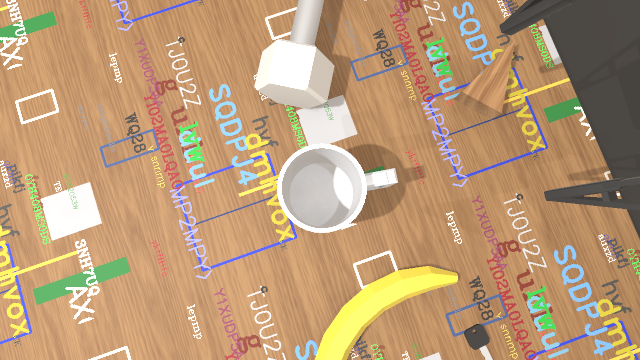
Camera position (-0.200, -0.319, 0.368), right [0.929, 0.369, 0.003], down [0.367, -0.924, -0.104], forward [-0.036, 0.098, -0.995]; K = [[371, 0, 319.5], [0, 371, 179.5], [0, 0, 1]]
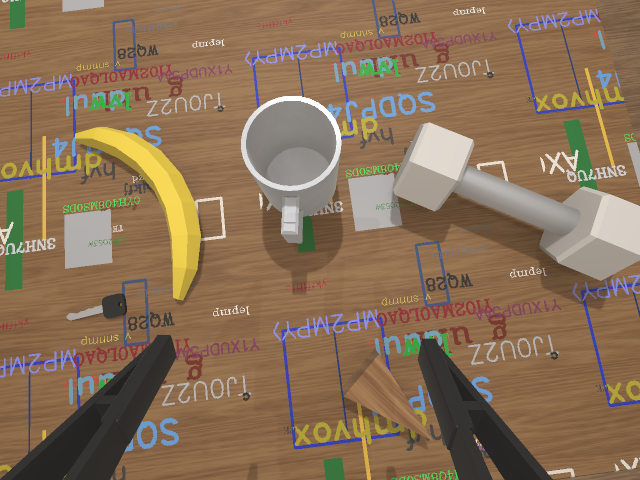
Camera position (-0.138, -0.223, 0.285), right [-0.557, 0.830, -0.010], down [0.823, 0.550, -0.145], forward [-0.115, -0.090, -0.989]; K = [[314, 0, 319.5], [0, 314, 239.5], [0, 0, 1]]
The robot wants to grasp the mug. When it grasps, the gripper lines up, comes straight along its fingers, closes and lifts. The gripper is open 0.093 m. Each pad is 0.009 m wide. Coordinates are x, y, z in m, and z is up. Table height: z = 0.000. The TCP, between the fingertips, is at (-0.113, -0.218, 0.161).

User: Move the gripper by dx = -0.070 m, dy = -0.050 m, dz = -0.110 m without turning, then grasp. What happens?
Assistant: It's held firmly, and lifts cleanly.

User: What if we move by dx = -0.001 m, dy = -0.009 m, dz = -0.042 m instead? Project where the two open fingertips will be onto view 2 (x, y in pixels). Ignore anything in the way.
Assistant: (199, 318) and (380, 320)

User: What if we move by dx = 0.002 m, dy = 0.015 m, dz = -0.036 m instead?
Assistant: (229, 353) and (420, 356)

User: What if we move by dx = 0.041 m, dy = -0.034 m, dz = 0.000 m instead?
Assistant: (36, 387) and (283, 391)

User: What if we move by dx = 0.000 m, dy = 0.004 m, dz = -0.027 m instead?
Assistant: (207, 339) and (408, 342)

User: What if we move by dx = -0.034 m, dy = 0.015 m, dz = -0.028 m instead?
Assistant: (269, 292) and (465, 294)

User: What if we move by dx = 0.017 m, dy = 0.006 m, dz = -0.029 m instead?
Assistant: (192, 374) and (392, 377)

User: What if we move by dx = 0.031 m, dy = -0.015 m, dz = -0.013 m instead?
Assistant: (115, 383) and (339, 386)

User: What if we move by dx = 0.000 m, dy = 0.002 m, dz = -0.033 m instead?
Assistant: (210, 335) and (402, 338)
